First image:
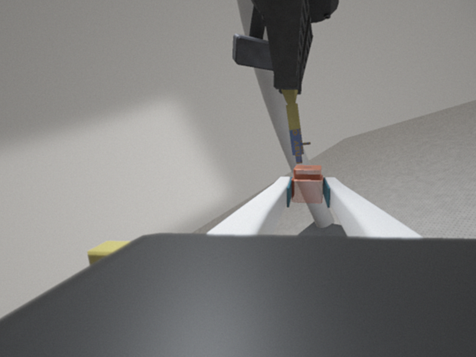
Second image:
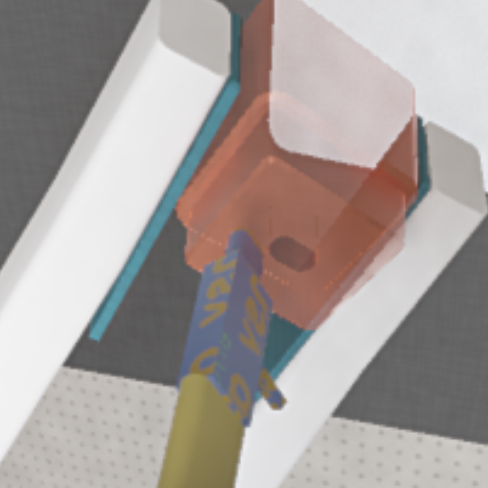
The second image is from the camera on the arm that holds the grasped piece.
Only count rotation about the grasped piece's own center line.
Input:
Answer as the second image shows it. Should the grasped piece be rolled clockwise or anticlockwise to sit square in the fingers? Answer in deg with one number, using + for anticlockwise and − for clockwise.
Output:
24

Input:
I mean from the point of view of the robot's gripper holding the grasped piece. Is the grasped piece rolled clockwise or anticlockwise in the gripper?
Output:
Clockwise

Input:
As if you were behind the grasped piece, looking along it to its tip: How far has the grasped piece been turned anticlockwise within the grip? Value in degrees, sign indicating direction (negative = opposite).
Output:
-24
